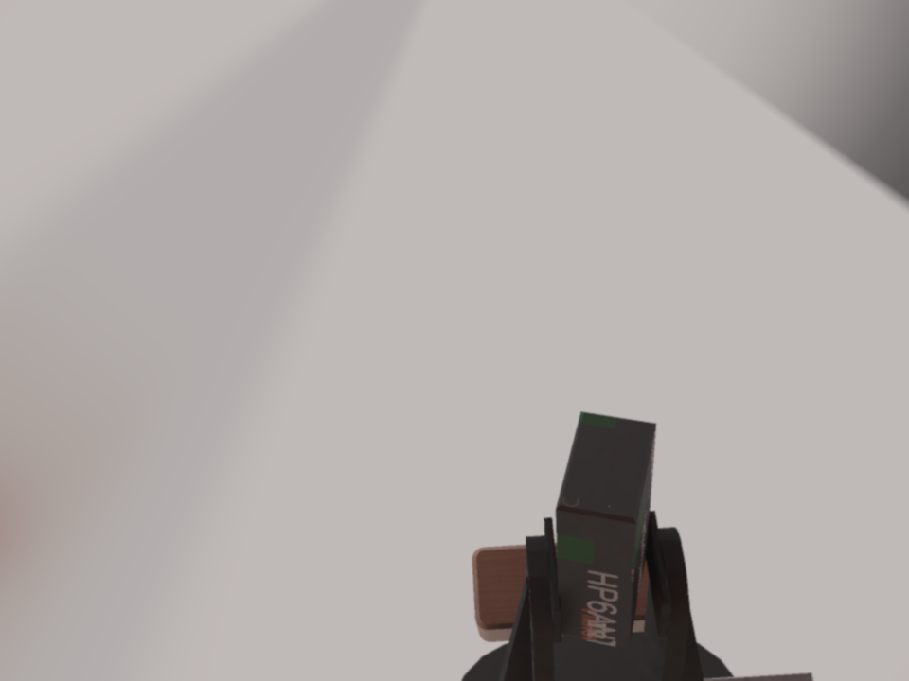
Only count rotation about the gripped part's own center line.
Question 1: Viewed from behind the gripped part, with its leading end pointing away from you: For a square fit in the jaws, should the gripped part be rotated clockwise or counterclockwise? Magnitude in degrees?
17° clockwise

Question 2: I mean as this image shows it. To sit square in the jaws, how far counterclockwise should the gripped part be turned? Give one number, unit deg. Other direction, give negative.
+17
